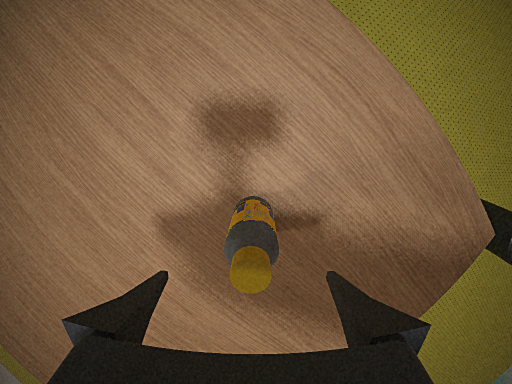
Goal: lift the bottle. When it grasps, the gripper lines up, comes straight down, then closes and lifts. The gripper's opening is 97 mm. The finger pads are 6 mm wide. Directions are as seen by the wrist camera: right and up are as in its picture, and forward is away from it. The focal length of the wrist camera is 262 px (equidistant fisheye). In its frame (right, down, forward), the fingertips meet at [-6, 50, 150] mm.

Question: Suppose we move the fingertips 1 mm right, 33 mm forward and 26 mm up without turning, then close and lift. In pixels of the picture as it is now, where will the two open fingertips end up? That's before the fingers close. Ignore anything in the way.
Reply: [181, 226] and [316, 226]

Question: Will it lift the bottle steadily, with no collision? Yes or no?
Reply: No

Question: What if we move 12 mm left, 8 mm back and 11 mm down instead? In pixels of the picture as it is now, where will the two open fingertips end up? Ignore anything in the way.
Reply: [147, 293] and [308, 297]

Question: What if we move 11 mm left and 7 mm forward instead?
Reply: [156, 270] and [307, 272]

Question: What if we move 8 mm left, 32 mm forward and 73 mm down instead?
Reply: [180, 343] and [299, 346]

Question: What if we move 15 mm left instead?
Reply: [145, 272] and [301, 275]

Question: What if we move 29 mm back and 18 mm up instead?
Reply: [148, 258] and [343, 258]

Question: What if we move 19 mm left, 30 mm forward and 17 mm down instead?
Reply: [158, 282] and [289, 285]

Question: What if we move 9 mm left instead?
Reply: [155, 273] and [312, 275]

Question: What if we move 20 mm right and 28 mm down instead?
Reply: [201, 317] and [352, 313]
